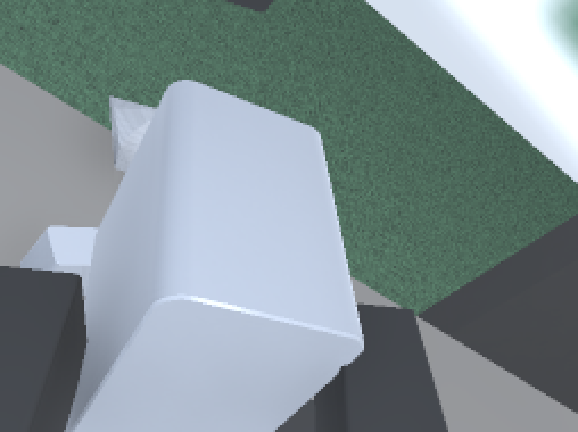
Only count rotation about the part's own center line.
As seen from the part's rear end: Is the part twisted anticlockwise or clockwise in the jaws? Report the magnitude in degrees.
Clockwise, 20.0°
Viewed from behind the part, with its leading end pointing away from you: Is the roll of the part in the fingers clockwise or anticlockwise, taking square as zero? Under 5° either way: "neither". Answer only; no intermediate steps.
Clockwise
